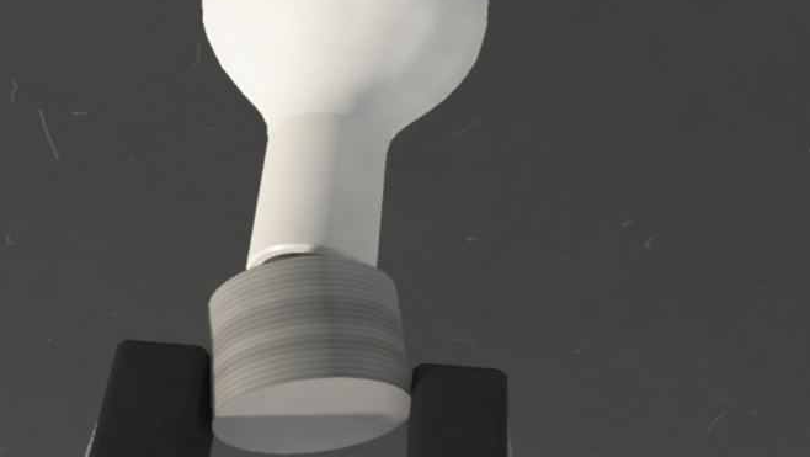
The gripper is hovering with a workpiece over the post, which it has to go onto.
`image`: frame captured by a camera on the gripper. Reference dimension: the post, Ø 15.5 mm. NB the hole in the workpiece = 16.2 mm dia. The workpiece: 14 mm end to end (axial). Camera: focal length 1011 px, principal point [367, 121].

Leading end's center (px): [303, 301]
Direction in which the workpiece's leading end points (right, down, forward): [-0.12, -0.80, 0.59]
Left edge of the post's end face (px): [246, 270]
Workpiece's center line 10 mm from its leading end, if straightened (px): [291, 386]
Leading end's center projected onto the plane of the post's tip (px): [309, 254]
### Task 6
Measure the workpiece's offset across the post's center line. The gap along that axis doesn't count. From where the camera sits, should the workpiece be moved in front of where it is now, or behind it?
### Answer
behind
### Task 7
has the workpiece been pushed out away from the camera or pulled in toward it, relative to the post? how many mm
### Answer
pulled in toward the camera, 5.9 mm
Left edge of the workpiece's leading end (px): [208, 306]
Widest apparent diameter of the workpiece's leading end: 188 px
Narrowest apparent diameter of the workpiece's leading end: 85 px
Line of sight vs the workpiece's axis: 63.5 degrees
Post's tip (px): [310, 278]
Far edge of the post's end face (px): [306, 305]
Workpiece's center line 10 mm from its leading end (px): [310, 386]
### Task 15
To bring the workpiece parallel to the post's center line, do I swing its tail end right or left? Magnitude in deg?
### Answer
Left, 11.4 degrees
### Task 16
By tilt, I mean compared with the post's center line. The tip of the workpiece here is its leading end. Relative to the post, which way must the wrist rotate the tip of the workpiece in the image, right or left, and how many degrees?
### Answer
Right, 11.4 degrees
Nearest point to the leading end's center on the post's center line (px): [304, 323]
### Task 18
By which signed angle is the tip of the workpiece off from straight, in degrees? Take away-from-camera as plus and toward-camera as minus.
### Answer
+1.6°
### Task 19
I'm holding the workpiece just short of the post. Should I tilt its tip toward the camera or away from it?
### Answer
Toward the camera.
